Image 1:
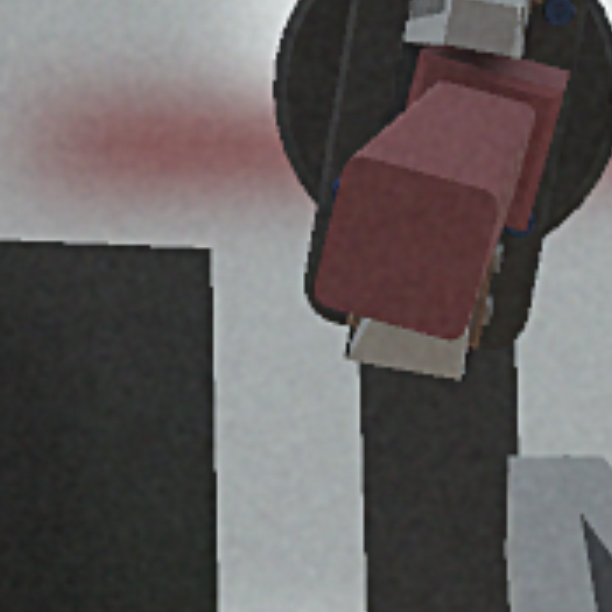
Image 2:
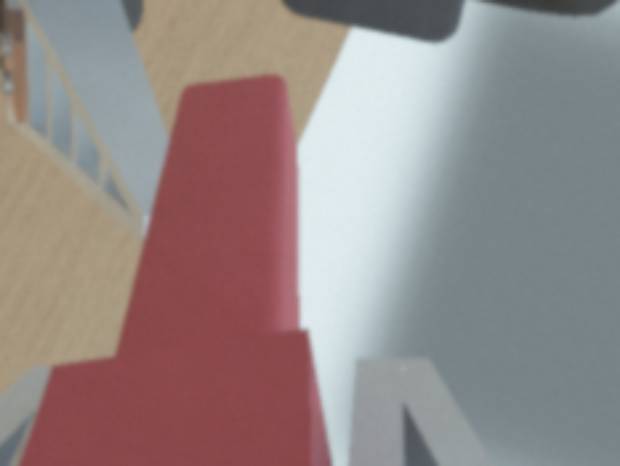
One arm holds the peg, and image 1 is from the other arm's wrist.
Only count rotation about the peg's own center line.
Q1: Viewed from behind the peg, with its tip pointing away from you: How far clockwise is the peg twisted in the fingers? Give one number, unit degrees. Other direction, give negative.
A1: -5
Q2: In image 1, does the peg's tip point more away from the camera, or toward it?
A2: toward
